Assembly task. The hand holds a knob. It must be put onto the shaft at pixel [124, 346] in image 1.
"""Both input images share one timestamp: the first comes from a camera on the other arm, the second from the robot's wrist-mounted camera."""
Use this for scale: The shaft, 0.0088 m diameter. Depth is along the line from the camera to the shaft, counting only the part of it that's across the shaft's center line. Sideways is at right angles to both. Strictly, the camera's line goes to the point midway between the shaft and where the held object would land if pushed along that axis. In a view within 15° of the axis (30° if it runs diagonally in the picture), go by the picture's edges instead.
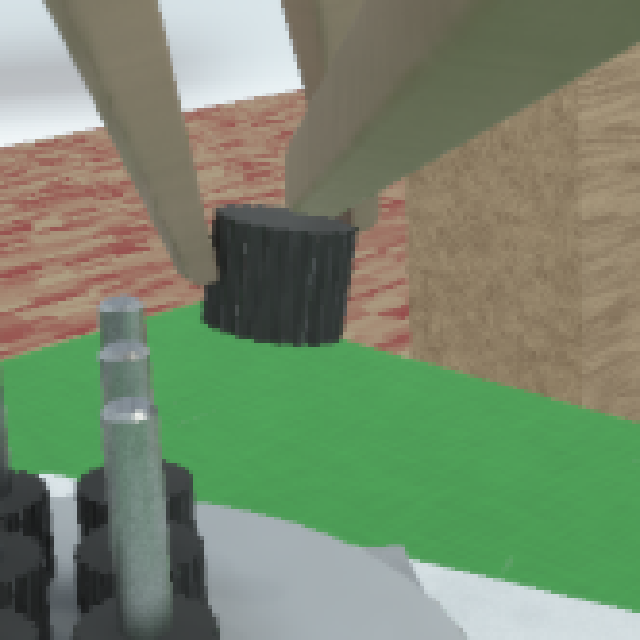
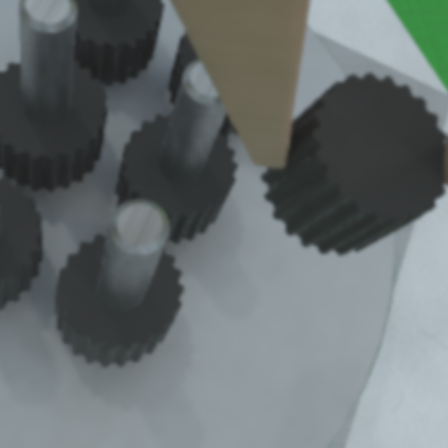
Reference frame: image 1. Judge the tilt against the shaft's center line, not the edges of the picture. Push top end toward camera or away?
toward
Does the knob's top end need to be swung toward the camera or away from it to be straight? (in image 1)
The top end needs to be swung toward the camera.
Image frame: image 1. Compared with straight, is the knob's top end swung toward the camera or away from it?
The top end is swung away from the camera.
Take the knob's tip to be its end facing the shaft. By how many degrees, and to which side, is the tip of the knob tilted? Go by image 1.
10° to the left
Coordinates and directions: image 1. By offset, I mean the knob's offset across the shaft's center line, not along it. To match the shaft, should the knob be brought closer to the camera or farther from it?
Farther
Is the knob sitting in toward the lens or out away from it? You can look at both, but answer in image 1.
in
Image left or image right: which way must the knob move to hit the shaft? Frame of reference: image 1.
Image left
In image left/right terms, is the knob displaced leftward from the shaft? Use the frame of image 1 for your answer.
No
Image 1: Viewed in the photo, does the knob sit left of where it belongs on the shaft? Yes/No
No
